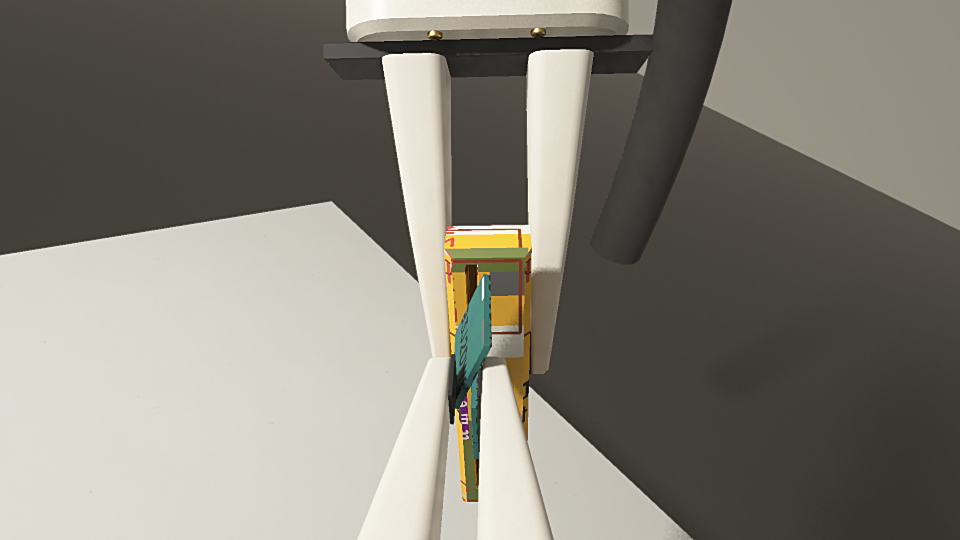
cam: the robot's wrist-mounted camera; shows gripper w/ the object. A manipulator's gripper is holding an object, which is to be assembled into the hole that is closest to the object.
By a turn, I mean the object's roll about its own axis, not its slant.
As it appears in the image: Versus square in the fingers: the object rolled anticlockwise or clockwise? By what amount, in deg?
Clockwise, 23°
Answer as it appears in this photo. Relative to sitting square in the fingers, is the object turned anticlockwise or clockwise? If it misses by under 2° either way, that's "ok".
Clockwise
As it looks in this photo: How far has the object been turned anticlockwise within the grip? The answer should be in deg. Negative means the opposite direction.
-23
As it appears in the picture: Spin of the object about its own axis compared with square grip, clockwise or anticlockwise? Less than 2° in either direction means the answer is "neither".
Clockwise
